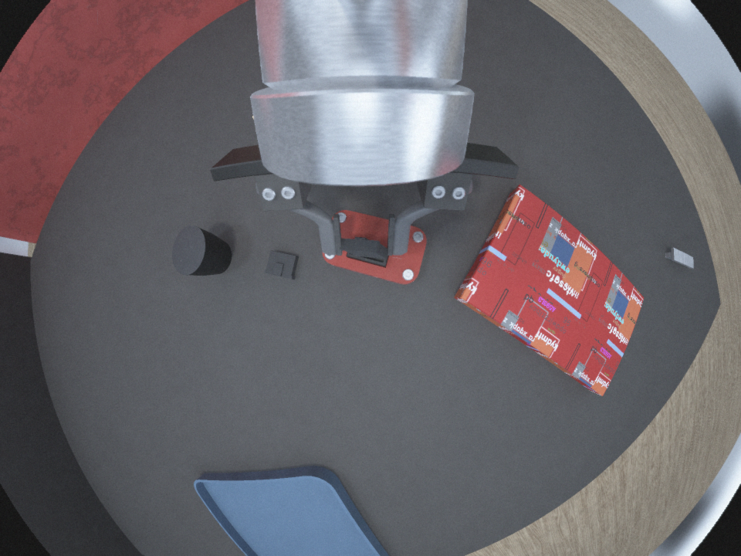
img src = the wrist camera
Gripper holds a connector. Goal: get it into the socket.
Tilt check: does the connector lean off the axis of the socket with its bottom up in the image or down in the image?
Down
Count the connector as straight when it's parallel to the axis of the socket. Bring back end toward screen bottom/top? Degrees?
Toward screen bottom, 6°
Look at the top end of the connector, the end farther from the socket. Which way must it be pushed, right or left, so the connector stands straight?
Right
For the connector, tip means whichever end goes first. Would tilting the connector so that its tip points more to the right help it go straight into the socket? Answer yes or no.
no
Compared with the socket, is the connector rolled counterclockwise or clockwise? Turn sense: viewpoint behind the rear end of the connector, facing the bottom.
Counterclockwise
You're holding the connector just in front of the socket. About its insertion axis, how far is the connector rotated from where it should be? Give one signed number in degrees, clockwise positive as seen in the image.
-5°
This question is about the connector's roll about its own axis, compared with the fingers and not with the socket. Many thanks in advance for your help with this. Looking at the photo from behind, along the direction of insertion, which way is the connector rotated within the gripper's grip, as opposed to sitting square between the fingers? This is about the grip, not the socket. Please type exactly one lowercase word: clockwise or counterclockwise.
clockwise
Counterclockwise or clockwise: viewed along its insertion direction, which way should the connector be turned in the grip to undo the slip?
It should be turned counterclockwise in the grip.
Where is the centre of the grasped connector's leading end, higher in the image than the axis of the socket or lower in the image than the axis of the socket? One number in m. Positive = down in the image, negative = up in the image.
0.0010
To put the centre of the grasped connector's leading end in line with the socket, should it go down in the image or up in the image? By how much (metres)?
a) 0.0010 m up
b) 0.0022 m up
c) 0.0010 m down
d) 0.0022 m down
a
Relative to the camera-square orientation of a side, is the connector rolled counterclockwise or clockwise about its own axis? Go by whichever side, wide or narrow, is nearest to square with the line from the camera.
Counterclockwise
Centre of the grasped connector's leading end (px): [371, 252]
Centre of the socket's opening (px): [367, 253]
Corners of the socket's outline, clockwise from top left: [352, 243], [386, 252], [383, 262], [349, 253]
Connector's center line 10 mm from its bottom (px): [362, 247]
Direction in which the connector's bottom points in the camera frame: [0.43, 0.16, 0.89]
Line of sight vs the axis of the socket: 11°
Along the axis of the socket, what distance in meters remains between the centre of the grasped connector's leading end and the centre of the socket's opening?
Unclear when looking along the axis: about 0.0000 to 0.0130 m. A look from the side would help.
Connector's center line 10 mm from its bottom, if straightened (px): [369, 249]
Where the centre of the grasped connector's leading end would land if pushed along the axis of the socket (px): [372, 254]
